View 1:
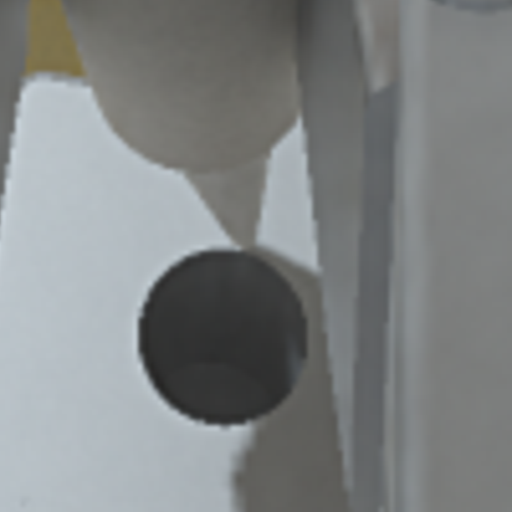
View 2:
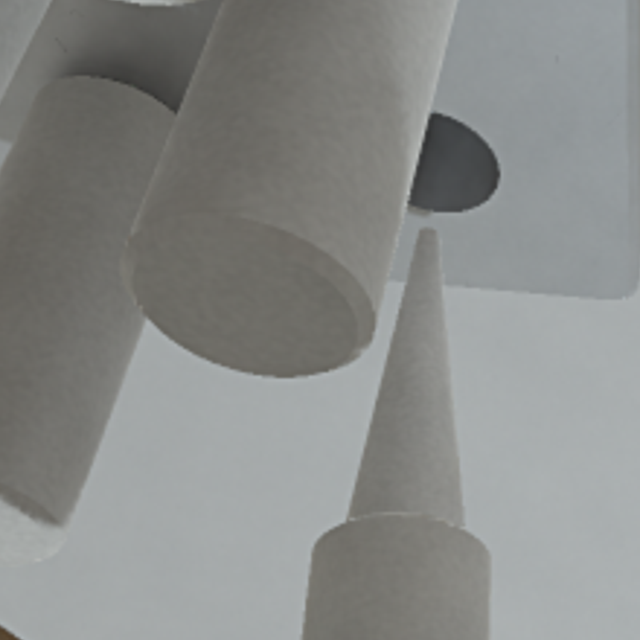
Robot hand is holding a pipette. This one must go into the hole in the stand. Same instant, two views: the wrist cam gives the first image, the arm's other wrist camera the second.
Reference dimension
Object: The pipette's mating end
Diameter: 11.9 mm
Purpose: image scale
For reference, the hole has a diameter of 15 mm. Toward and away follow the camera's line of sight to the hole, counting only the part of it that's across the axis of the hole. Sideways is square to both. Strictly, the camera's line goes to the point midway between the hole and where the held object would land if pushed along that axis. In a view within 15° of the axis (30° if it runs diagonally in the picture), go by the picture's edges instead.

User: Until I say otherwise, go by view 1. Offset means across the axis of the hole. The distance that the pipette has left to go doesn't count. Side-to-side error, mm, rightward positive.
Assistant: 2 mm
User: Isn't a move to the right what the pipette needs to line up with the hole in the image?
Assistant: No
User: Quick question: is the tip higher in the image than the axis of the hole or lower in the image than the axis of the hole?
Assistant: higher
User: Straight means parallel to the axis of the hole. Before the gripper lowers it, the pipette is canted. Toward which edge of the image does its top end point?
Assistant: Left
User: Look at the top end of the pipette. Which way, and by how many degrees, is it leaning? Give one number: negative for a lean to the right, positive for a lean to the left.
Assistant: +6°
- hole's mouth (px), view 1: [222, 335]
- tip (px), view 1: [244, 236]
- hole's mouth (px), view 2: [430, 163]
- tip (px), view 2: [428, 235]
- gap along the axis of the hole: 3 mm
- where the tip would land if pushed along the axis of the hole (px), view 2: [433, 214]
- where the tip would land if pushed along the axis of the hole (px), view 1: [242, 246]
